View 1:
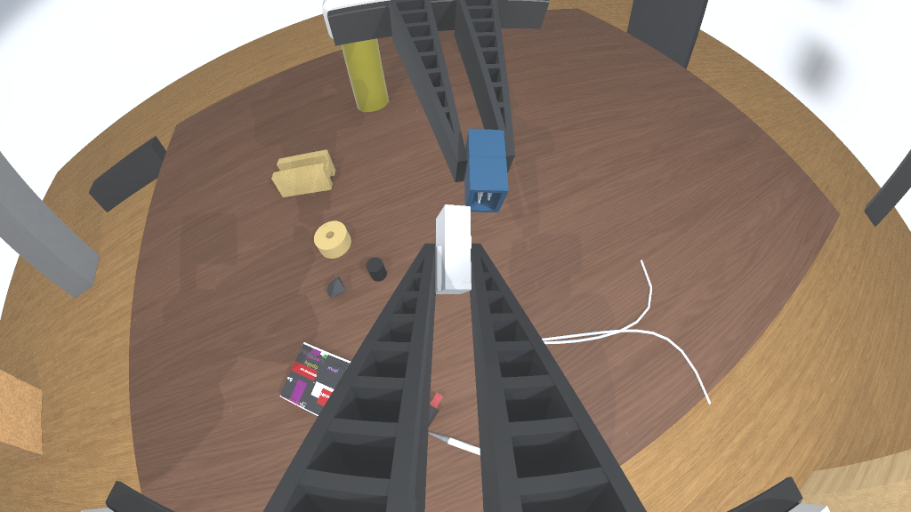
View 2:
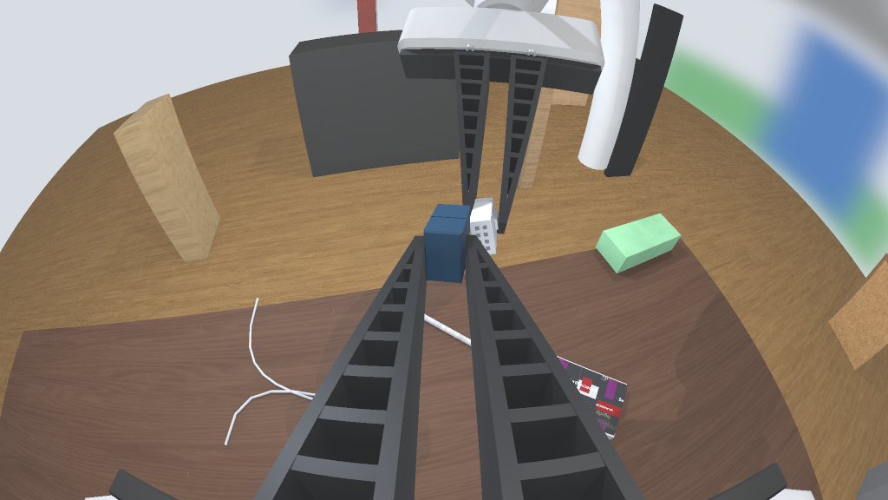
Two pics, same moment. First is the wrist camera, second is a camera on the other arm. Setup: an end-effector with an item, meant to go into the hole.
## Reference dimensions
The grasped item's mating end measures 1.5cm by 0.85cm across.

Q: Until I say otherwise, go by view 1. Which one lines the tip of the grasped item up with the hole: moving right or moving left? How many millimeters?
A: 12 mm right
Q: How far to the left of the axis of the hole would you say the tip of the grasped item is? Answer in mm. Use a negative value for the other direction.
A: 12
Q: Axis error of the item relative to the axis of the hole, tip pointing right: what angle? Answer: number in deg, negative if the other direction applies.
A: 0
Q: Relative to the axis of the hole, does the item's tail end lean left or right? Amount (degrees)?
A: 0 degrees
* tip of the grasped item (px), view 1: x=452, y=212
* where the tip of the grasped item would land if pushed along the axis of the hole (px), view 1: x=452, y=206
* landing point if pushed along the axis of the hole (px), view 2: x=482, y=240
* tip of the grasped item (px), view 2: x=482, y=238
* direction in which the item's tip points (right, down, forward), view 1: [-0.01, -0.98, 0.22]
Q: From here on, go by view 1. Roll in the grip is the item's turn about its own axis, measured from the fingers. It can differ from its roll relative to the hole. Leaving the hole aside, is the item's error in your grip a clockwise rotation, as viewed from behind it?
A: Yes
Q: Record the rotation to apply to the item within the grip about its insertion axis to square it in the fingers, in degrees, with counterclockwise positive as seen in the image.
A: +14°
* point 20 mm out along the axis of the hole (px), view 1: x=487, y=259
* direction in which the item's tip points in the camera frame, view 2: [-0.17, 0.42, -0.89]
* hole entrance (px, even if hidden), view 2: x=454, y=227
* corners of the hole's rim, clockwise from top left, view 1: x=475, y=192, x=502, y=193, x=494, y=210, x=470, y=210
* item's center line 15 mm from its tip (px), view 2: x=484, y=224
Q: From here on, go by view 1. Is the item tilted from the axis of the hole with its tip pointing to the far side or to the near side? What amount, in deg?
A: 2 degrees to the near side
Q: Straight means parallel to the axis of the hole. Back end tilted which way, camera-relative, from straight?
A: Away from the camera.
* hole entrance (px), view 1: x=485, y=202
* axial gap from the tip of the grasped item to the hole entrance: 2 mm
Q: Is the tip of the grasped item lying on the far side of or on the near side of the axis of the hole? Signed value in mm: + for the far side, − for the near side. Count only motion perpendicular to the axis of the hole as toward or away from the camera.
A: 4
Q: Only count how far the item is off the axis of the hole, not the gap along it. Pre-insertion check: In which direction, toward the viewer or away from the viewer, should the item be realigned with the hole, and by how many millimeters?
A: Toward the viewer, 4 mm
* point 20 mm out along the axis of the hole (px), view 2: x=460, y=208
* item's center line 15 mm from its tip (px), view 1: x=452, y=254
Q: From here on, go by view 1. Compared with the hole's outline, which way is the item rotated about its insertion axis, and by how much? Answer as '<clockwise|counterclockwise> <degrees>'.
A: clockwise 11
